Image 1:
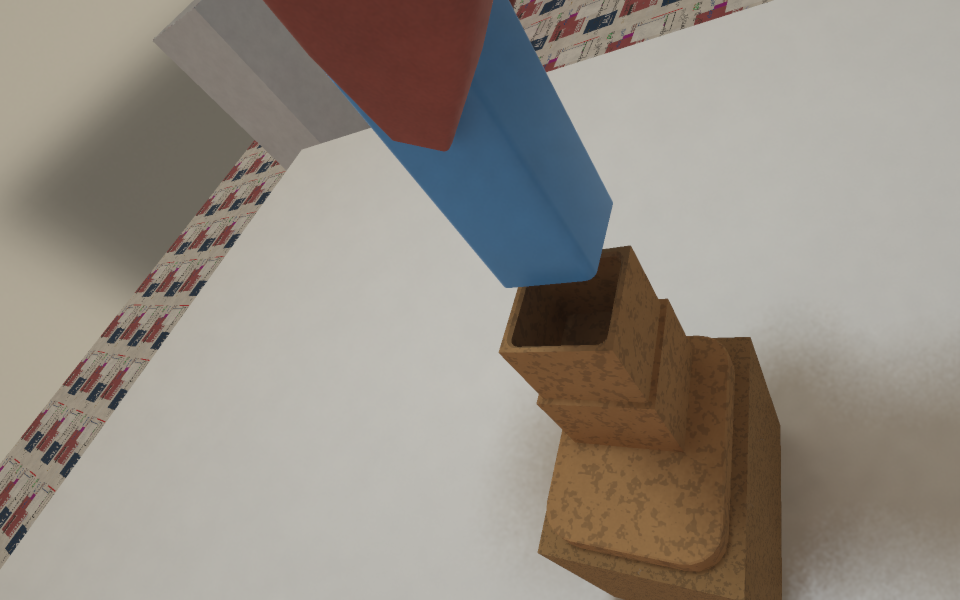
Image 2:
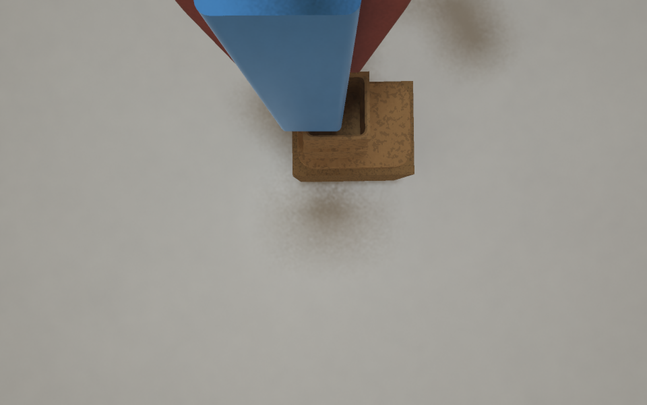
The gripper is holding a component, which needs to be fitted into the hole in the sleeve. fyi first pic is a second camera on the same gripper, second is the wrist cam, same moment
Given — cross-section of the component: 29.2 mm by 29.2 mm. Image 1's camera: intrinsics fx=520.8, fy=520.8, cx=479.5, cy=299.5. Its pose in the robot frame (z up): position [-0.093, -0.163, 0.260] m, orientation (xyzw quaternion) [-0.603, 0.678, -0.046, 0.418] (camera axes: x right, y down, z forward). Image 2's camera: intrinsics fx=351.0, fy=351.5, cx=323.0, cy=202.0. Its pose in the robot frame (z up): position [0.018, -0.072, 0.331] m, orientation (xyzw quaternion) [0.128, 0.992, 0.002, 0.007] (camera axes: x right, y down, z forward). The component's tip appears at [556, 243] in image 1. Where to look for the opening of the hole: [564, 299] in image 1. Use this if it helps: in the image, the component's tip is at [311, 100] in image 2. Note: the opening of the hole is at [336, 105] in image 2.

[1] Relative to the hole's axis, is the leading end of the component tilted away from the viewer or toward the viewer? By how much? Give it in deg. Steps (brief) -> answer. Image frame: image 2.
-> If it were straight, the component would be seen about 16° from end-on
It's seen about 16° from end-on
Its top leans 16 - 16 = 0°
Answer: 0°
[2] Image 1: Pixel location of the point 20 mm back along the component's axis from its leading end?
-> [524, 194]
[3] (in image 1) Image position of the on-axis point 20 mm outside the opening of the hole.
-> [532, 256]
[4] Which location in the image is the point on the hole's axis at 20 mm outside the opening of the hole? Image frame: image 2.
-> [337, 93]
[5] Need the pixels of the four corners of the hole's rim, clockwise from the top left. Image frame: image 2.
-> [306, 77], [364, 76], [365, 134], [307, 135]
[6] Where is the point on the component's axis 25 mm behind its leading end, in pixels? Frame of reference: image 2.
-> [307, 84]
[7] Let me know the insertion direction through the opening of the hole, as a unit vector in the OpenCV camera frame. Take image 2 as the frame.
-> [0.01, -0.01, 1.00]
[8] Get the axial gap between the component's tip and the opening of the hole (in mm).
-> 10.5
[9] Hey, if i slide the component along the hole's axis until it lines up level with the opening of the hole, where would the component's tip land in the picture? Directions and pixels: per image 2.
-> [312, 106]
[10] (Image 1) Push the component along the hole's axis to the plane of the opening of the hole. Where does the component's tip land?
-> [571, 265]
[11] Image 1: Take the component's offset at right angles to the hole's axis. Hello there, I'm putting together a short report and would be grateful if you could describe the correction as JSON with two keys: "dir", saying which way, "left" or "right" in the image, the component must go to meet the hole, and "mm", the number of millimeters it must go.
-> {"dir": "left", "mm": 7.3}
